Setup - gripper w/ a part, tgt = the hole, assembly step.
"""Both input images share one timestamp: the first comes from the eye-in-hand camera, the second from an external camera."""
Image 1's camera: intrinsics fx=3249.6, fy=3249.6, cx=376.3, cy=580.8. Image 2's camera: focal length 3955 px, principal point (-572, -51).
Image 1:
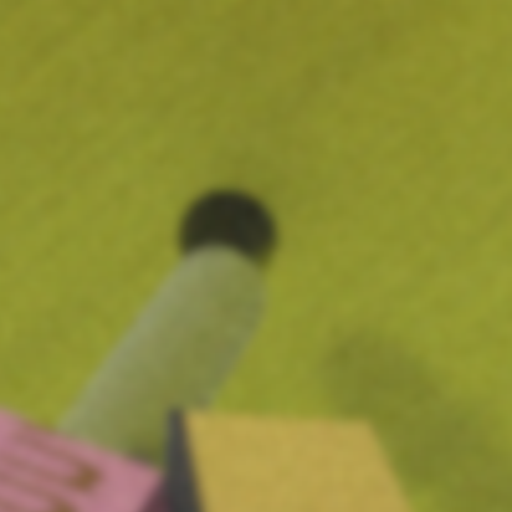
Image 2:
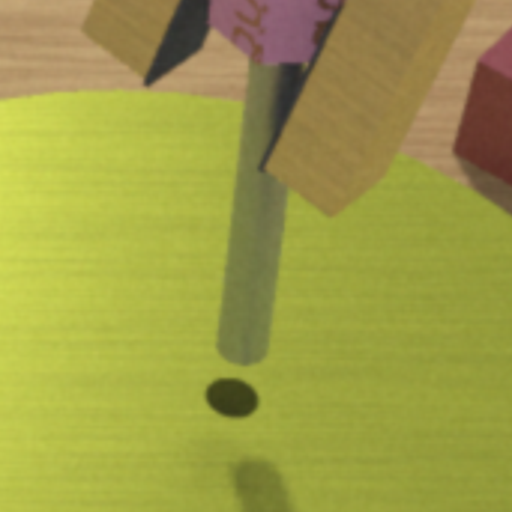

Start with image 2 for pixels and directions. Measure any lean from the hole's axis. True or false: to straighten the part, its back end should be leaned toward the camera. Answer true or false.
true

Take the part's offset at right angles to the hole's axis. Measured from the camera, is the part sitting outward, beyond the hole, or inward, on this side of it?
Inward

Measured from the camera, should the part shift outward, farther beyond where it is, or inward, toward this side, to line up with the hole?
Outward

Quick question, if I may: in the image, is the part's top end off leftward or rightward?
It is off 4.4° leftward.

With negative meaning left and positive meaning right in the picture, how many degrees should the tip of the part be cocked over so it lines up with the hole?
-4.4°
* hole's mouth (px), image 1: (227, 237)
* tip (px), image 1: (218, 297)
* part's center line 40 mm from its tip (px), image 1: (83, 495)
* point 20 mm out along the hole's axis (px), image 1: (201, 324)
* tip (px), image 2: (242, 347)
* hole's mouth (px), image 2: (231, 397)
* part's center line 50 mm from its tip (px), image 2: (280, 35)
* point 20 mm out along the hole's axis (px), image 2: (257, 289)
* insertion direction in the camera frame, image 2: [-0.02, 0.73, 0.68]
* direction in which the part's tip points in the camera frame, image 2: [0.04, 0.78, 0.62]
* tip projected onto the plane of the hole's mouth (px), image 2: (229, 403)
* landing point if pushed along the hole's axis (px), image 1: (231, 253)
